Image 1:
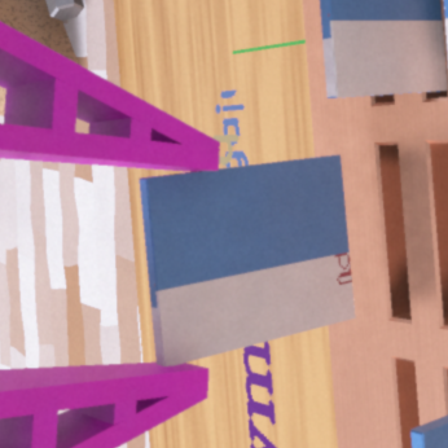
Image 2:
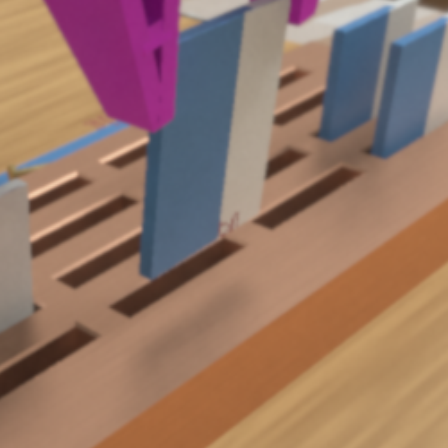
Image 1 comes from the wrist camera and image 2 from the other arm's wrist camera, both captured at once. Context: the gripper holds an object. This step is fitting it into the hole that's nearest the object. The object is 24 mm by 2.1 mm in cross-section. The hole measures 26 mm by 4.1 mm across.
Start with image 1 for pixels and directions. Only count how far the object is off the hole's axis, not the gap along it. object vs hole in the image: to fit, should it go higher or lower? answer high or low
low
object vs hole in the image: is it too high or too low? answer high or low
high
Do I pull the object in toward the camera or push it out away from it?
Pull it in toward the camera, 3.5 mm.
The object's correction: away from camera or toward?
Toward the camera.
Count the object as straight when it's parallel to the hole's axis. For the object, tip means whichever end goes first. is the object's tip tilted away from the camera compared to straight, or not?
no
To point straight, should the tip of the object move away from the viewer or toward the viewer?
away
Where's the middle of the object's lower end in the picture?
(344, 236)
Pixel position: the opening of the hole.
(392, 232)
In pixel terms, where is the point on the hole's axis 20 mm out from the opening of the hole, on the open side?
(288, 253)
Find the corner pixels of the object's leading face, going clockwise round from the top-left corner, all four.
(332, 154), (341, 154), (356, 317), (347, 316)
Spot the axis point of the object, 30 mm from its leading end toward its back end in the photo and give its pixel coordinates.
(164, 270)
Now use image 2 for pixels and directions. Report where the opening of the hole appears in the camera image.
(179, 273)
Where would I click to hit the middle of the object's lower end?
(201, 244)
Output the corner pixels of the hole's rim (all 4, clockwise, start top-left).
(107, 304), (223, 234), (246, 243), (129, 316)
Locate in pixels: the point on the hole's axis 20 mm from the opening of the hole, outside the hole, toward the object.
(186, 146)
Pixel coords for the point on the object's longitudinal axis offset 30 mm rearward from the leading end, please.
(224, 32)
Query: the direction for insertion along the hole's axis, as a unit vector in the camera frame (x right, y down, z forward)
[0.06, 0.82, 0.57]
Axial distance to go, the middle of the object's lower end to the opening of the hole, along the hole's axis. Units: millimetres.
6.4 mm
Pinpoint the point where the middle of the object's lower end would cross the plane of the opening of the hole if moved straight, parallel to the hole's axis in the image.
(198, 282)
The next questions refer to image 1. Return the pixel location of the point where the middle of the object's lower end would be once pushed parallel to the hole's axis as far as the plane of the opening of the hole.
(375, 229)
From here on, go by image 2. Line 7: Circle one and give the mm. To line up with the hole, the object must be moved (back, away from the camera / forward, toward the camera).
Back, away from the camera, 2.4 mm
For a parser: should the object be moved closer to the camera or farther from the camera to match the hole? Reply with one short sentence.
It should be moved farther from the camera.
